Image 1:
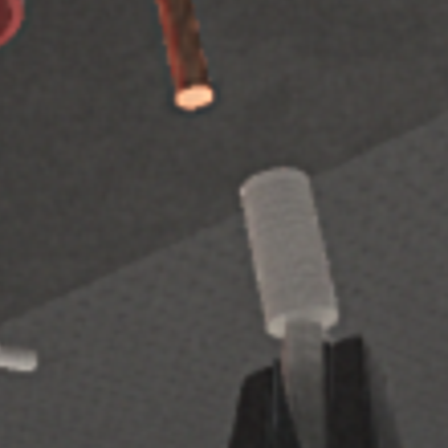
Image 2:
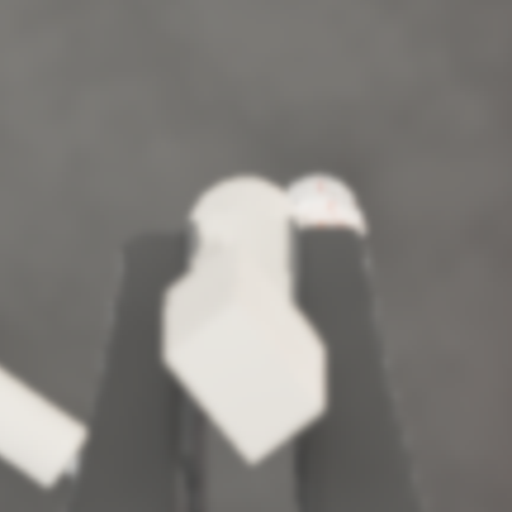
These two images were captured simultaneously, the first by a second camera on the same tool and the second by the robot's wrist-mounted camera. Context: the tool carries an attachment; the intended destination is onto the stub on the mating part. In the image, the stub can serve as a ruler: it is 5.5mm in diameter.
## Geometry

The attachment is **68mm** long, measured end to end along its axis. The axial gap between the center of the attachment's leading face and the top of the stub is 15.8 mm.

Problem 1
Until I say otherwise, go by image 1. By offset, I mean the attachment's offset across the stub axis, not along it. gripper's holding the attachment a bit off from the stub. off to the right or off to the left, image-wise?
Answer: to the right

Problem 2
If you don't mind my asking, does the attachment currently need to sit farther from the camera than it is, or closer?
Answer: closer

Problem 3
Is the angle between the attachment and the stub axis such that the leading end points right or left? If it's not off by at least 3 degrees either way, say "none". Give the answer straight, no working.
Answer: none
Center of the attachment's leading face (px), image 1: [274, 185]

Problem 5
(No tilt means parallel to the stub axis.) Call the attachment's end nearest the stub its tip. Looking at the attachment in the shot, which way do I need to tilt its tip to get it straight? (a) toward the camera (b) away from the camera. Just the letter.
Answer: a

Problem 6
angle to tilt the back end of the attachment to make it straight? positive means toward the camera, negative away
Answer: -2.3°
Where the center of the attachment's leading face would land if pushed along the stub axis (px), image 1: [252, 97]
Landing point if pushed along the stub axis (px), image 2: [250, 222]
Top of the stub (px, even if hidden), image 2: [325, 282]
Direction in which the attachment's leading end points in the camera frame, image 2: [-0.01, 0.10, 0.99]
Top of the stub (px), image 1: [194, 97]
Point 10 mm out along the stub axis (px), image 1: [206, 153]
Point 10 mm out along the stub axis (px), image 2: [326, 293]
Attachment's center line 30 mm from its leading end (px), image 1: [313, 370]
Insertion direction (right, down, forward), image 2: [0.02, 0.15, 0.99]
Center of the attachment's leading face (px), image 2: [245, 235]

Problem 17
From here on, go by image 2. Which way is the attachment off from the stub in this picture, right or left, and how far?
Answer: Left, 7 mm

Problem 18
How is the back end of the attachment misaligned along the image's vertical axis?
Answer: Tilted down

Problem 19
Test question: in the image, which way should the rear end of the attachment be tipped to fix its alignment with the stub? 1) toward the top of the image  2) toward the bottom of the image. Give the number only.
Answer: 1
